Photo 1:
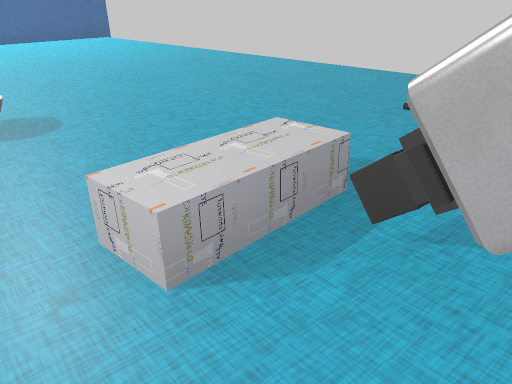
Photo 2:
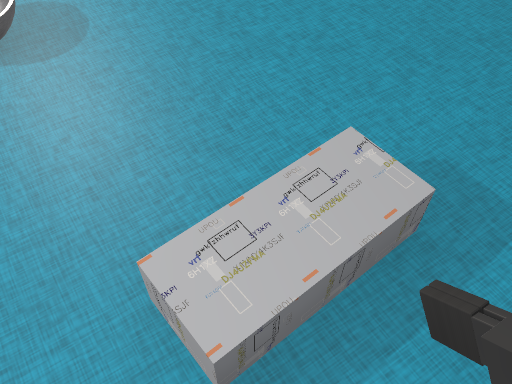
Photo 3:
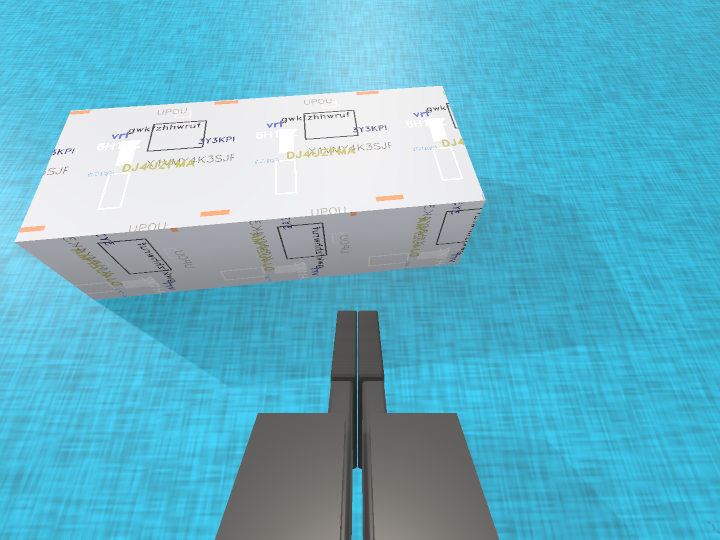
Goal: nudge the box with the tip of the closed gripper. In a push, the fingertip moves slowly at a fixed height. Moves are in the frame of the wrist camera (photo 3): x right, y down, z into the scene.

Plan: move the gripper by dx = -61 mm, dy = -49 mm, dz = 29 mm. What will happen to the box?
It slides, and turns clockwise by about 25° (seen from above).

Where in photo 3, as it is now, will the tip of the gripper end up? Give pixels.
(190, 199)

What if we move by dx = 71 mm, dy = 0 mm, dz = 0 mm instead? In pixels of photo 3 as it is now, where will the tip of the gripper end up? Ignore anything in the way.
(602, 350)

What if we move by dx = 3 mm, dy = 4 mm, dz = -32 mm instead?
(372, 404)
